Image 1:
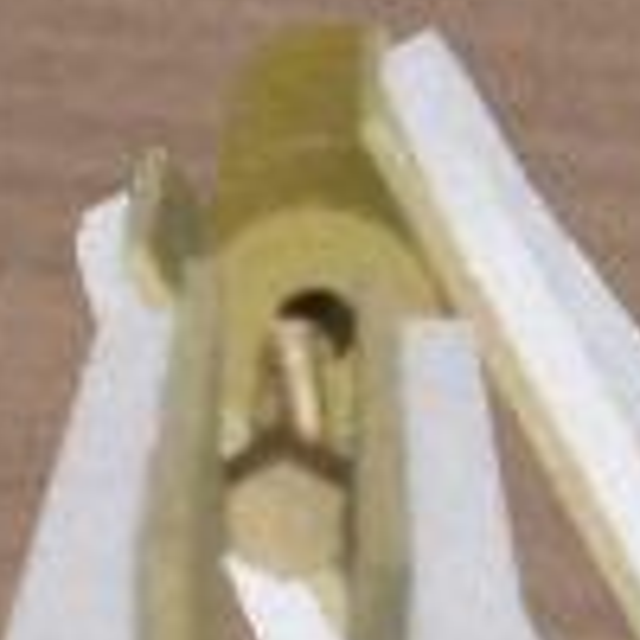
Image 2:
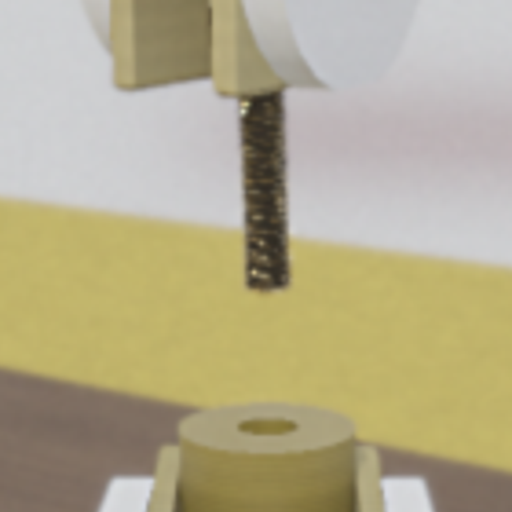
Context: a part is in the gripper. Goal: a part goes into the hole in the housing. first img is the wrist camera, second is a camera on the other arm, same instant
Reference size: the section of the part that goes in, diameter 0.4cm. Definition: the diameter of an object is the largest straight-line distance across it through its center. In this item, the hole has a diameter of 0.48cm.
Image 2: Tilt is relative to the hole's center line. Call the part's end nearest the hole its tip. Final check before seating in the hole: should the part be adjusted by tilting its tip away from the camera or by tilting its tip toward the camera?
It should be adjusted by tilting its tip 3° toward the camera.
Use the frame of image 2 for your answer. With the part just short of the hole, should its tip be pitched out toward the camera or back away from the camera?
Out toward the camera
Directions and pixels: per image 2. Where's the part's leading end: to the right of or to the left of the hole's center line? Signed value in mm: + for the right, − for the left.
0.1
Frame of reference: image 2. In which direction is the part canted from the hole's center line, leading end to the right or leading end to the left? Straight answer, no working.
right
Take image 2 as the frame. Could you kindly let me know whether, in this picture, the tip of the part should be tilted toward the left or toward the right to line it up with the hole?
The tip should be tilted toward the left.
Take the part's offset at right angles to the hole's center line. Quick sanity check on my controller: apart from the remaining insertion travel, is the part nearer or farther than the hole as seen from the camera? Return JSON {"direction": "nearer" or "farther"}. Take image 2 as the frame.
{"direction": "farther"}
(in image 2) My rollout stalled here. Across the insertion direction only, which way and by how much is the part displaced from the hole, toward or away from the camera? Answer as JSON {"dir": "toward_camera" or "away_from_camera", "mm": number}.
{"dir": "away_from_camera", "mm": 2.4}
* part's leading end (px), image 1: x=293, y=350
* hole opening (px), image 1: x=315, y=327
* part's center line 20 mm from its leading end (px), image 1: x=286, y=508
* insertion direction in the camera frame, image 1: [0.01, -0.37, 0.93]
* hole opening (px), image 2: x=267, y=426
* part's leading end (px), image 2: x=268, y=287
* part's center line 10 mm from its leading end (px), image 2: x=263, y=157
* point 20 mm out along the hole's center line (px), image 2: x=266, y=166
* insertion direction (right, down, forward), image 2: [0.00, 0.93, 0.37]
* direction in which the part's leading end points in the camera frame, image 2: [0.03, 0.91, 0.41]
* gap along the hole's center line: 10.4 mm
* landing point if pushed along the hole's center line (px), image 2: x=268, y=418
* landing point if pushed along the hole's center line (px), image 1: x=296, y=291
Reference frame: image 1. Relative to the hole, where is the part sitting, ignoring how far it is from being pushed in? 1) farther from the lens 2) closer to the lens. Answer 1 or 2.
2
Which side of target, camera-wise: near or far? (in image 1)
Near.
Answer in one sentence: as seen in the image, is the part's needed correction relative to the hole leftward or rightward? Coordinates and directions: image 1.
Its needed correction is rightward.
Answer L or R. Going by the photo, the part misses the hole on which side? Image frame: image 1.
L
